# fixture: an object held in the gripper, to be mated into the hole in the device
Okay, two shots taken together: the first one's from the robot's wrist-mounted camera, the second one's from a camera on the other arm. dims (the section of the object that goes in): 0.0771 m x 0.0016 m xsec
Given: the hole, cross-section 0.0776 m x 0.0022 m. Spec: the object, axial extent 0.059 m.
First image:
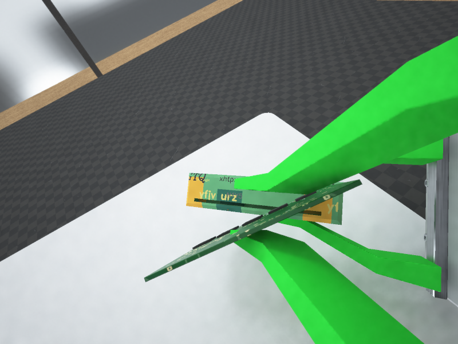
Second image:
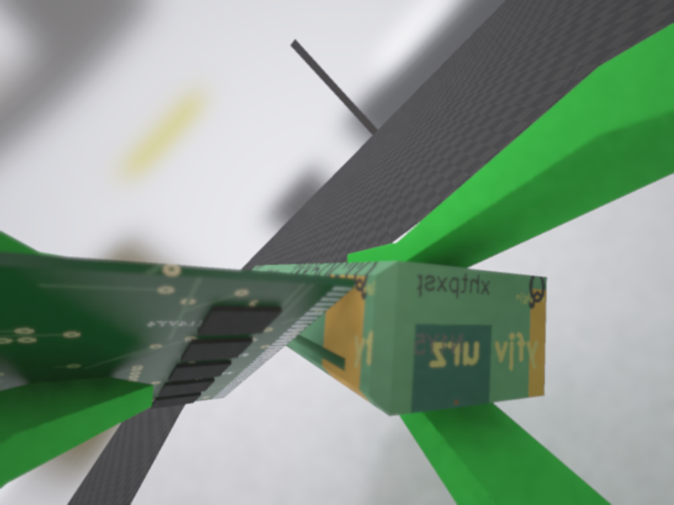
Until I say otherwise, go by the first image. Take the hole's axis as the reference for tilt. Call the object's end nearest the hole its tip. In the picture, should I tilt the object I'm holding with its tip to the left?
No
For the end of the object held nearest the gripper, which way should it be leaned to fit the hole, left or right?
left
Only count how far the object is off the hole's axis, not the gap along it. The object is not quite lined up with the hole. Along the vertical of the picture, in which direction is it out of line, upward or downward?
Downward
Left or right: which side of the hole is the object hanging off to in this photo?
right
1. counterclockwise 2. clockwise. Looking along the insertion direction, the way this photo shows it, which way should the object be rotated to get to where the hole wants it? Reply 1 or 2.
2
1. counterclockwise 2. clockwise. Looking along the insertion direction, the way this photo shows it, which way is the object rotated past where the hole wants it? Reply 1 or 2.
1
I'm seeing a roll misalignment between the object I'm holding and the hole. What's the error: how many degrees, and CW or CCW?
30.6° CCW
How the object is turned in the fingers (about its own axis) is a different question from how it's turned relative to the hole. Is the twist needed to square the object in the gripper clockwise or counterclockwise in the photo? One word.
clockwise
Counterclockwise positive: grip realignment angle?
-30.6°
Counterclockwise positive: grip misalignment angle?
+30.6°
